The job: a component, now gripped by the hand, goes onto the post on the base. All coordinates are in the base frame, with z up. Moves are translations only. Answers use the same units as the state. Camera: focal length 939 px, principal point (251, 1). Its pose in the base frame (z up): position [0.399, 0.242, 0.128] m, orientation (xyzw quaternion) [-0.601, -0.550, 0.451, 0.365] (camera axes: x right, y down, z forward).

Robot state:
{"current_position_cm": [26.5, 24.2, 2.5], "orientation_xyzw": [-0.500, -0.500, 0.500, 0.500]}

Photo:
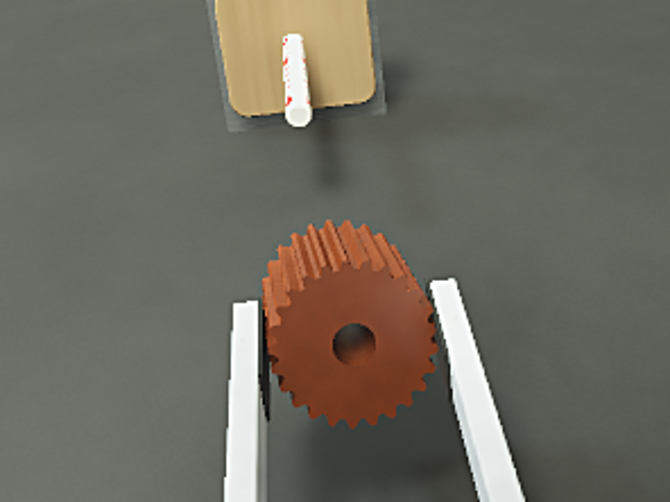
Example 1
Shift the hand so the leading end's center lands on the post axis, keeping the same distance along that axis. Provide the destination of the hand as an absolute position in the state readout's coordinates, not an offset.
[26.5, 23.8, 2.5]

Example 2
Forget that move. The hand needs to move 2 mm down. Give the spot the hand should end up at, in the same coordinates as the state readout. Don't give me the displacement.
[26.5, 24.2, 2.3]

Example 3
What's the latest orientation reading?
[-0.500, -0.500, 0.500, 0.500]
